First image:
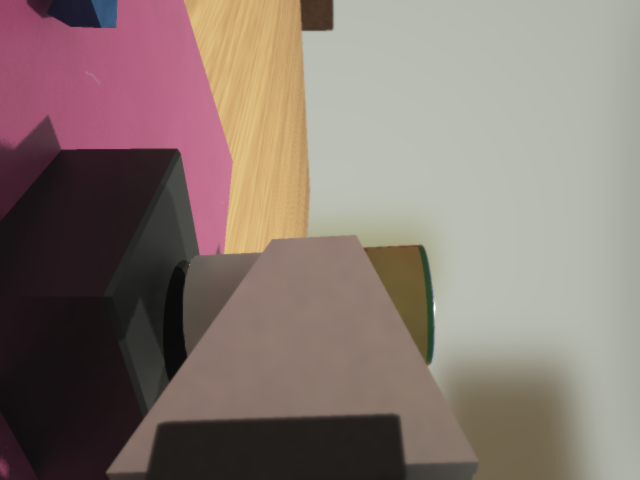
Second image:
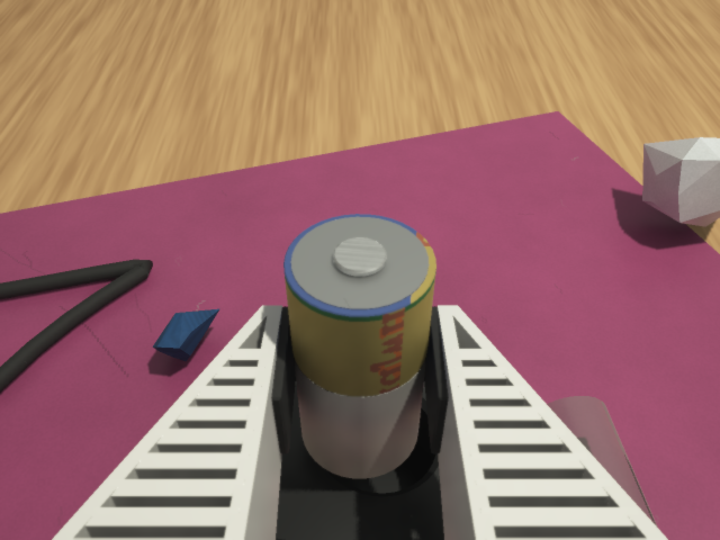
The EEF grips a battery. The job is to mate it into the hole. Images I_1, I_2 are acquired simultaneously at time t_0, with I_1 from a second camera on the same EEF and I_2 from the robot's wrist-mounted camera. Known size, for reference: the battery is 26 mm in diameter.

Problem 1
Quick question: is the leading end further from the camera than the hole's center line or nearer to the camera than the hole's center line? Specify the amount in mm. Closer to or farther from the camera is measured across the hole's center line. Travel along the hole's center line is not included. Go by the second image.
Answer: nearer, 1.0 mm
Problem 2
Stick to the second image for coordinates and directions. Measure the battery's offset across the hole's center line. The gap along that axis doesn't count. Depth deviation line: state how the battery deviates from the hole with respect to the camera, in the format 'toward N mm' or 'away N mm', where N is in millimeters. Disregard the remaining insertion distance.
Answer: toward 1.0 mm
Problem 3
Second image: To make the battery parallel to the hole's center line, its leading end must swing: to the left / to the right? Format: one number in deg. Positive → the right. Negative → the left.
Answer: -2
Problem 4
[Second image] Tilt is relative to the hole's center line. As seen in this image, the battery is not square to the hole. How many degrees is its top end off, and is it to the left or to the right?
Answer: 2 degrees, to the left
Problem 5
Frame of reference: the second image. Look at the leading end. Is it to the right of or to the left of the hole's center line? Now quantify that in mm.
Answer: left, 4.6 mm
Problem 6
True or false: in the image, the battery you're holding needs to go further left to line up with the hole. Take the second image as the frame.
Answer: False
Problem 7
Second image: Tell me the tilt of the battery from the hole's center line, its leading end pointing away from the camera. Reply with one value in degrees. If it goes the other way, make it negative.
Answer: -1
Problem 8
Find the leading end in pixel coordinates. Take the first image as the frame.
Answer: [198, 314]
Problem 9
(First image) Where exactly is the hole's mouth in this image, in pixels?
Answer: [183, 325]
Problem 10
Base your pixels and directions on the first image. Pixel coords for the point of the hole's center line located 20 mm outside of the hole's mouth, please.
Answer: [270, 325]
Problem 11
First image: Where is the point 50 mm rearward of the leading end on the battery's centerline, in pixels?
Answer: [425, 304]
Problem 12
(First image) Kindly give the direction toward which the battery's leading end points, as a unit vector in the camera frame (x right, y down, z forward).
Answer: [-1.00, 0.05, 0.04]
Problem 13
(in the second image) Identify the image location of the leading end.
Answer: [359, 426]
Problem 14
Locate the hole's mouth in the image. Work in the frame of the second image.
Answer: [379, 434]
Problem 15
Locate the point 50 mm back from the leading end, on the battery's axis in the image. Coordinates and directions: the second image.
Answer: [359, 259]
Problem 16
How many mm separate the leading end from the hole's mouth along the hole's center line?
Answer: 4.3 mm
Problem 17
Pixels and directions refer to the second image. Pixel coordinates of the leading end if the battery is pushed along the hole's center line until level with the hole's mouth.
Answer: [359, 436]
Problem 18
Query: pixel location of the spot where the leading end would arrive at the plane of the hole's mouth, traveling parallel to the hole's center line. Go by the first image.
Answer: [178, 314]
